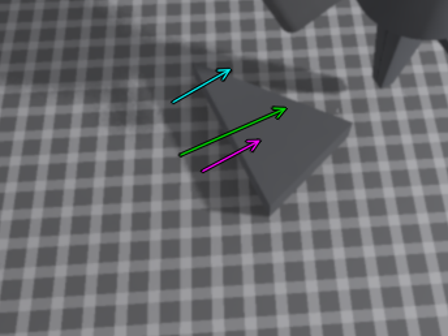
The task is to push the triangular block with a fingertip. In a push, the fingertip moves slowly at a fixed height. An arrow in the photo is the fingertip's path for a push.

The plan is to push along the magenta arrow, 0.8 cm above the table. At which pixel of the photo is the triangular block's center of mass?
[269, 134]

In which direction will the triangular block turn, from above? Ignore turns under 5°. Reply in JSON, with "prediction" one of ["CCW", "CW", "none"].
{"prediction": "none"}
